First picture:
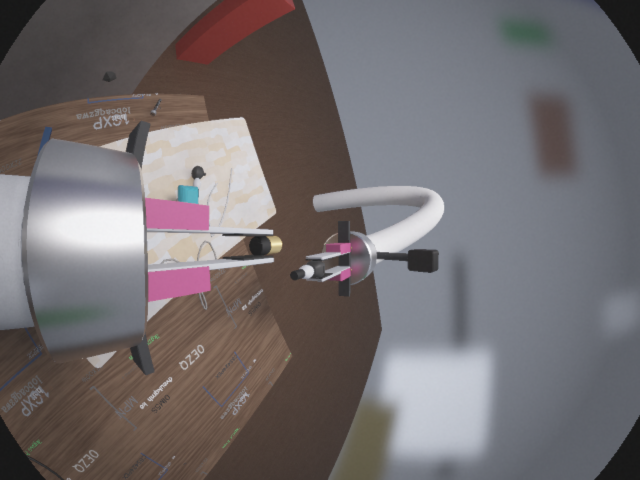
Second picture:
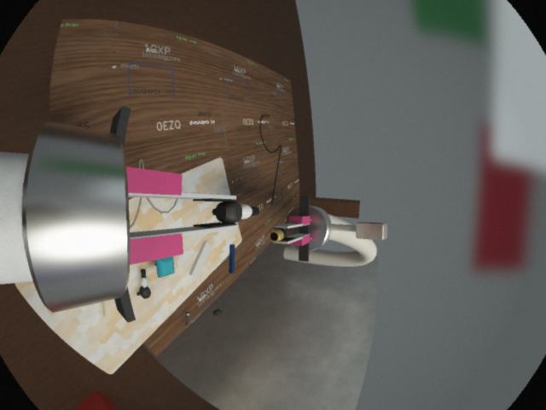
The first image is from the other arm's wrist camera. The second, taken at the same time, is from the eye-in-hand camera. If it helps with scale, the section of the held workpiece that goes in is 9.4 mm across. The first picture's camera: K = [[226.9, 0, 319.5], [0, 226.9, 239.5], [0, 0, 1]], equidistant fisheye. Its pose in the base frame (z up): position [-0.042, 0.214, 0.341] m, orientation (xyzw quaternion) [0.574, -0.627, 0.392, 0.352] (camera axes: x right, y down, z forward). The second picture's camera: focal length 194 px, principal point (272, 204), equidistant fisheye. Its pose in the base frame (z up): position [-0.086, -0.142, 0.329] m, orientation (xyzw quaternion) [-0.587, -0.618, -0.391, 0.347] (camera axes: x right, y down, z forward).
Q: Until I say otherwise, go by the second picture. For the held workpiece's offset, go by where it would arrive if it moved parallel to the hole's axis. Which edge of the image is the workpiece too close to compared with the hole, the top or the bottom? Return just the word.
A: top

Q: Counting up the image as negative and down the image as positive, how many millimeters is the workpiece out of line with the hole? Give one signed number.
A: -32.2 mm

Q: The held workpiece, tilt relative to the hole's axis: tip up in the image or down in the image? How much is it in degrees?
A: 0°
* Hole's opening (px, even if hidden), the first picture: (275, 244)
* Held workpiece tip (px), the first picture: (293, 275)
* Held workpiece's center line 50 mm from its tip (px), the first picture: (317, 268)
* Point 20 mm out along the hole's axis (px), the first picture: (288, 243)
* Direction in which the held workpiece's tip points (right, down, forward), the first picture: [-0.44, 0.03, -0.90]
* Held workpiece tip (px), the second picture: (255, 211)
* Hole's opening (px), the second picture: (273, 236)
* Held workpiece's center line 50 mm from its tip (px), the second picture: (224, 212)
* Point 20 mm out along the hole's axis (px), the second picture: (265, 239)
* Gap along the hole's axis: 33.5 mm
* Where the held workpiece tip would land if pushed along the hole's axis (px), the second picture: (270, 210)
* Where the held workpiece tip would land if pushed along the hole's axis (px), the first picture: (272, 282)

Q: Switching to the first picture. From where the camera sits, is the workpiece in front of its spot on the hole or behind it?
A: behind

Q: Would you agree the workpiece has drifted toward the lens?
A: No
